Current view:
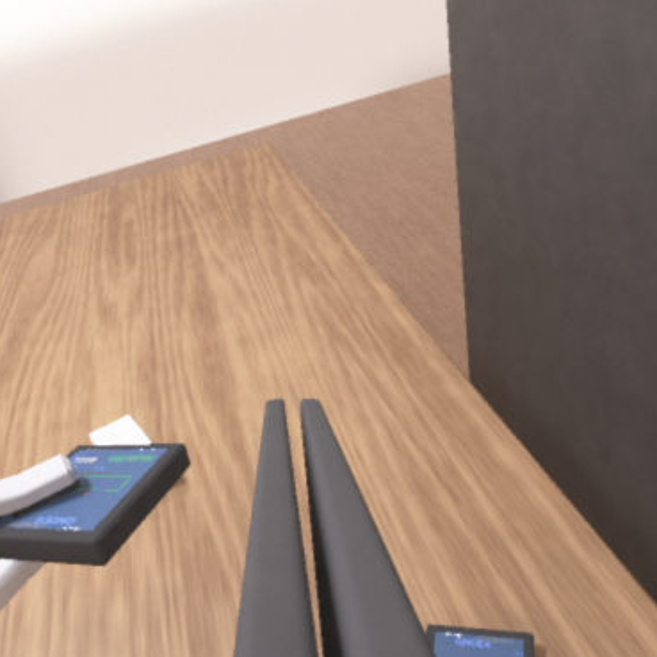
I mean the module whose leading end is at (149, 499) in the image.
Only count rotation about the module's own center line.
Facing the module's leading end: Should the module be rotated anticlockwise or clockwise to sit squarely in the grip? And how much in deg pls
10° anticlockwise

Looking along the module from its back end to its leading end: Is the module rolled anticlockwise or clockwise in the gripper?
anticlockwise
